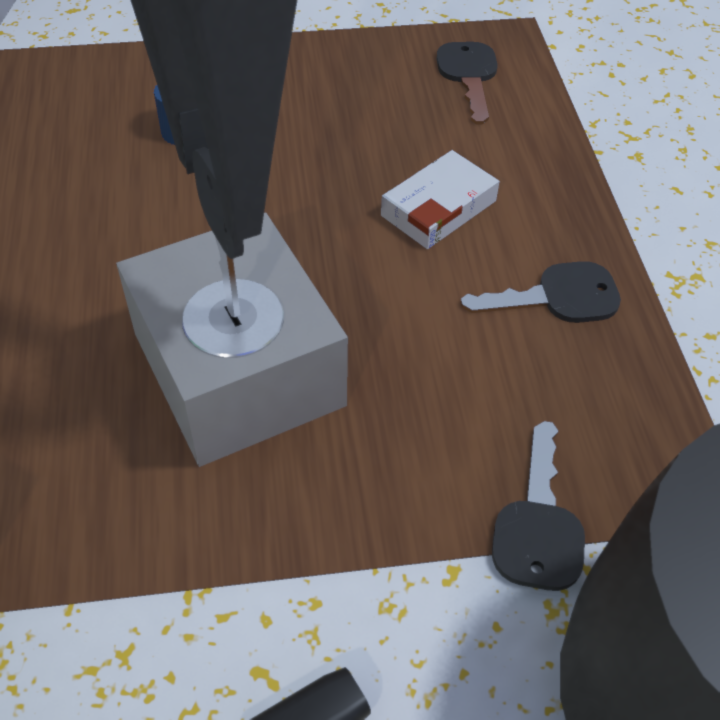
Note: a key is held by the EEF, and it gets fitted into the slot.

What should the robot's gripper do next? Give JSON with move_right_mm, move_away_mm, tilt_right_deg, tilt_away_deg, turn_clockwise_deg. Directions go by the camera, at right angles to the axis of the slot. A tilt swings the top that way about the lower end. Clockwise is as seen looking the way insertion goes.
{"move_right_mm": -0.1, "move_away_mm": -0.1, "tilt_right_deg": 0, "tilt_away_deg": 0, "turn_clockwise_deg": 0}
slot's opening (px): (232, 315)
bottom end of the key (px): (232, 312)
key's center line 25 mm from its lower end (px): (224, 255)
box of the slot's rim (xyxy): [223, 304, 242, 327]
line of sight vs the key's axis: 41 degrees
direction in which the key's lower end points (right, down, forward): [-0.02, 0.62, 0.78]
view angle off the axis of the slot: 41 degrees
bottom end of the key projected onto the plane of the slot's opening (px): (233, 315)
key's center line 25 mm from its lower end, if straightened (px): (225, 255)
